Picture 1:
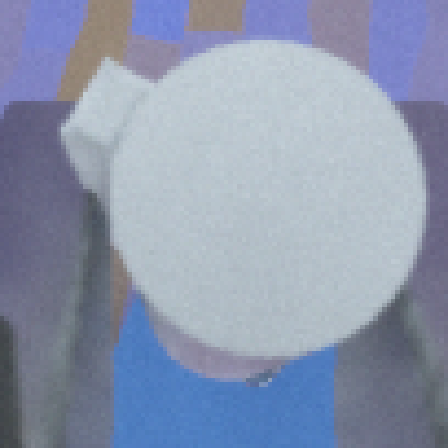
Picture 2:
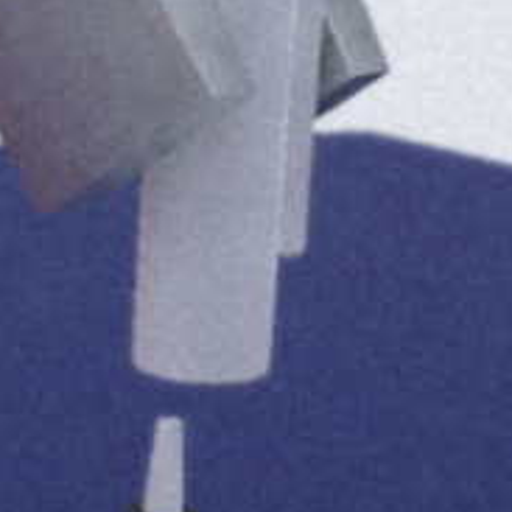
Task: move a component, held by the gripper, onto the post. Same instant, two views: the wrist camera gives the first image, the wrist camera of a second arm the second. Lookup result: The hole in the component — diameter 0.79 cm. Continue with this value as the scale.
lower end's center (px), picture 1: (227, 294)
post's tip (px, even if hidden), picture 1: (271, 303)
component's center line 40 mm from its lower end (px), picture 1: (255, 222)
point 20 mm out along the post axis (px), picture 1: (278, 279)
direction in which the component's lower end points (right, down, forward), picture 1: [0.00, 0.31, 0.95]
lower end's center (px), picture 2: (200, 366)
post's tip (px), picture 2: (170, 421)
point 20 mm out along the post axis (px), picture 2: (189, 191)
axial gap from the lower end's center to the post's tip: 4.5 mm
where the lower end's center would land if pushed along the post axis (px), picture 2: (196, 416)
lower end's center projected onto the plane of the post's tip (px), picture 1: (228, 298)

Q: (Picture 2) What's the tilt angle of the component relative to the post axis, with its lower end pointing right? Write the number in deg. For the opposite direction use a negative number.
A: 1.4

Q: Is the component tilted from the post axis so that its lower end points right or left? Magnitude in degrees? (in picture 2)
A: right, 1.4°

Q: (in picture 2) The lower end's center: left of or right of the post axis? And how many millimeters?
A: right, 2.2 mm

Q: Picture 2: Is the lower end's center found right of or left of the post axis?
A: right

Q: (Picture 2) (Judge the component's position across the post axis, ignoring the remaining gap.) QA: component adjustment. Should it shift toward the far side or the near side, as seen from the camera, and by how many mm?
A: Near side, 2.4 mm

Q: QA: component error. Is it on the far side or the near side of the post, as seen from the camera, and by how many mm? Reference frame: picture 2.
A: Far side, 2.4 mm

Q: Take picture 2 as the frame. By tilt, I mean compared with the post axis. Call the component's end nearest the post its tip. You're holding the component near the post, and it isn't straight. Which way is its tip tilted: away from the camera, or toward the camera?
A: away

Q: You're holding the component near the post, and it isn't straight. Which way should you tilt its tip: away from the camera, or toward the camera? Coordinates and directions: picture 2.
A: toward

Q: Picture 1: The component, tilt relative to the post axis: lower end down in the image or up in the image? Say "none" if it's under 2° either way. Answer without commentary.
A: none
